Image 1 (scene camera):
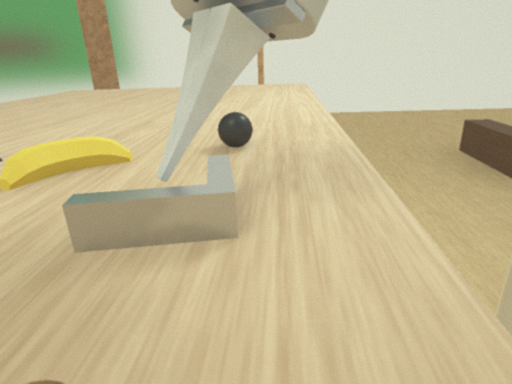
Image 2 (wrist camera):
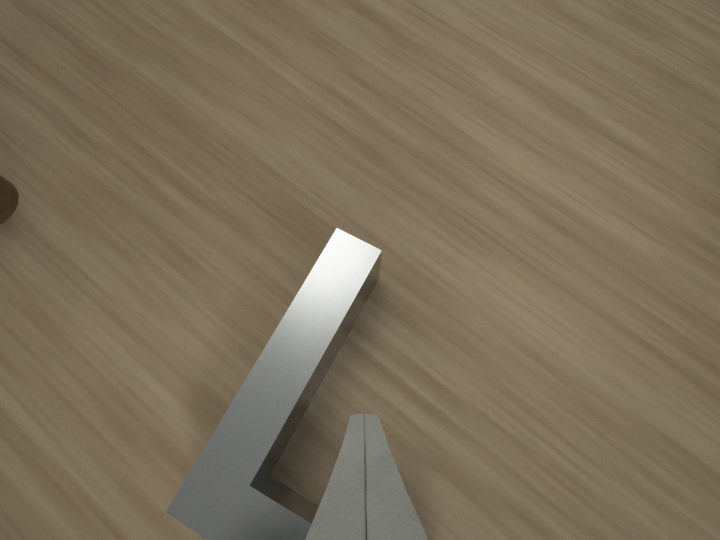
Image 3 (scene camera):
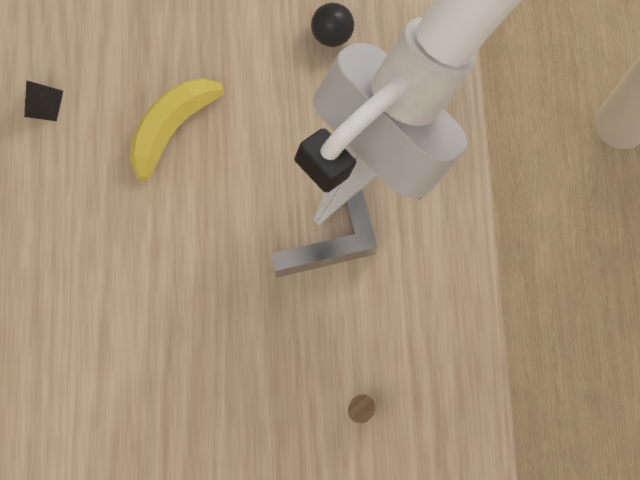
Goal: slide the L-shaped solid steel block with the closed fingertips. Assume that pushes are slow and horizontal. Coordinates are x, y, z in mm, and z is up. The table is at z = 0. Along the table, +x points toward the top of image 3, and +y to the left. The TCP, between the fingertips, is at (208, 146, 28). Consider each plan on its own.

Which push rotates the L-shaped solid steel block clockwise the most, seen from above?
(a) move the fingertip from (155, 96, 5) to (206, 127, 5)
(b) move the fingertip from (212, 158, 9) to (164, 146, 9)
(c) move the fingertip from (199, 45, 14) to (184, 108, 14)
(c)

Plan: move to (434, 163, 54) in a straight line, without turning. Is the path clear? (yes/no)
yes

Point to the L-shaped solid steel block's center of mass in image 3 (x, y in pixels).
(336, 233)

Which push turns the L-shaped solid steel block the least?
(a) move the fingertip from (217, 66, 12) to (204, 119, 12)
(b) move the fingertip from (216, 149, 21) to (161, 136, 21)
(a)

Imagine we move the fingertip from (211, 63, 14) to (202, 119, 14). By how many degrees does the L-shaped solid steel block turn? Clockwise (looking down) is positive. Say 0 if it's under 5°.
0

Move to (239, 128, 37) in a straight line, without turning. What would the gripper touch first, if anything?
Nothing

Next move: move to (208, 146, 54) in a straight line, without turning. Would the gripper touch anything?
No.
